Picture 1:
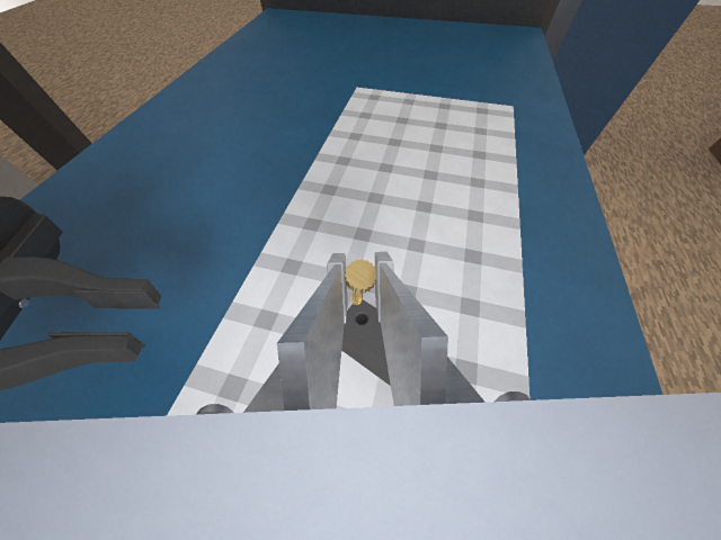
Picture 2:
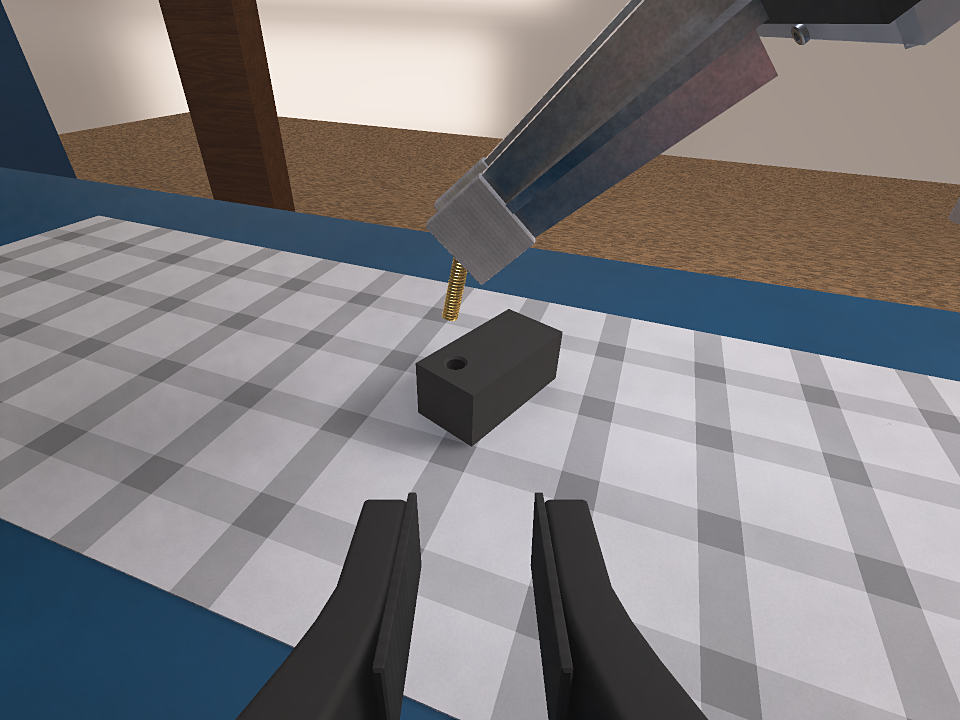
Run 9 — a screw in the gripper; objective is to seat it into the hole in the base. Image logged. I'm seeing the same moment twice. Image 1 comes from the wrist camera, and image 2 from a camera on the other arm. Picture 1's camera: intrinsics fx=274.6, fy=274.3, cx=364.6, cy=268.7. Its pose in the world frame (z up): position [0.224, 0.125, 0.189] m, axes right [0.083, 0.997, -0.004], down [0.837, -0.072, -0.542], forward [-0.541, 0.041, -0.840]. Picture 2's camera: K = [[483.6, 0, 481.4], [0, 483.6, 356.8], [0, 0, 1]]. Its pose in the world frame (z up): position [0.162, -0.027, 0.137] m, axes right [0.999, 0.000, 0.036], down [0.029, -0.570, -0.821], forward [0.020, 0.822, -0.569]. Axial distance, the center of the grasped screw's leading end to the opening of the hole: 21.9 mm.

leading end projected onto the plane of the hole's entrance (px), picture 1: [357, 315]
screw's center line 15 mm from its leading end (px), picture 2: [457, 279]
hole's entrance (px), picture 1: [361, 318]
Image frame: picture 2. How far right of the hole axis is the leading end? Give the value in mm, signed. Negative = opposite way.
-2.3
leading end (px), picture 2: [449, 317]
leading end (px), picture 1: [356, 300]
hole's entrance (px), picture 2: [455, 362]
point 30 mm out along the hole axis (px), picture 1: [360, 296]
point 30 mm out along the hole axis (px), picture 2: [456, 294]
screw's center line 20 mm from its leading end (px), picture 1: [358, 288]
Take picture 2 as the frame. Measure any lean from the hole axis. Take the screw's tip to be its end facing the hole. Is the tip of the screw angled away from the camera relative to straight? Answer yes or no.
no
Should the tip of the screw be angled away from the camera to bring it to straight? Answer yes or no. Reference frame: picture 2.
yes
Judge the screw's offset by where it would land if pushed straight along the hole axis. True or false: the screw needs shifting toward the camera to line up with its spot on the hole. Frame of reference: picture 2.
False
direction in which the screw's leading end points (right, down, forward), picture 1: [-0.08, 0.39, 0.92]
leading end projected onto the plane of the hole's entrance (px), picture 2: [449, 366]
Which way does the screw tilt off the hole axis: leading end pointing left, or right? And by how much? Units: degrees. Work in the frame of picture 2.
10° left
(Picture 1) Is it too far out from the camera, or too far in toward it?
Too far out from the camera, 2.1 mm.
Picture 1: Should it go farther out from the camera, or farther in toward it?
Farther in toward the camera, 2.1 mm.
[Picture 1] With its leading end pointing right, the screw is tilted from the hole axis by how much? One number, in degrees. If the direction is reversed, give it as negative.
-4
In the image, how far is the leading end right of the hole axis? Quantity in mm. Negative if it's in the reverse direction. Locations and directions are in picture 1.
-2.5
